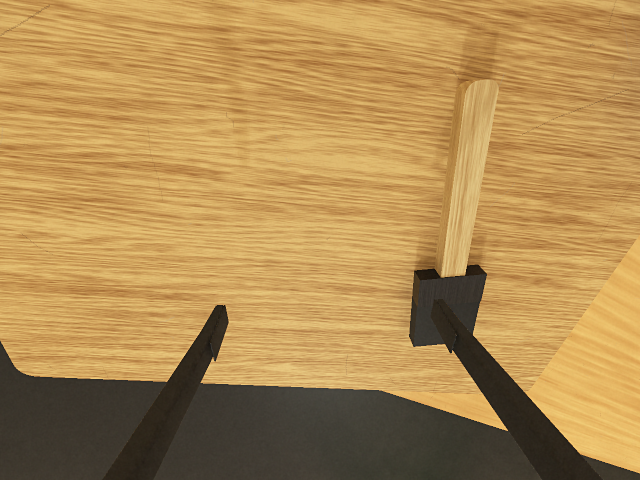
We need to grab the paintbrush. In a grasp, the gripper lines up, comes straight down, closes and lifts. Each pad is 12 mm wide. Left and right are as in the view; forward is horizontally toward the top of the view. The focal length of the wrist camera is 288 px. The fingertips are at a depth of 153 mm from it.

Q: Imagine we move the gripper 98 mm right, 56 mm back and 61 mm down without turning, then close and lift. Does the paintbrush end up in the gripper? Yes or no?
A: Yes

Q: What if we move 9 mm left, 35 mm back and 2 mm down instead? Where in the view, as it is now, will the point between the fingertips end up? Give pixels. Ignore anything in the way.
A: (314, 354)

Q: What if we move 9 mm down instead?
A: (329, 300)
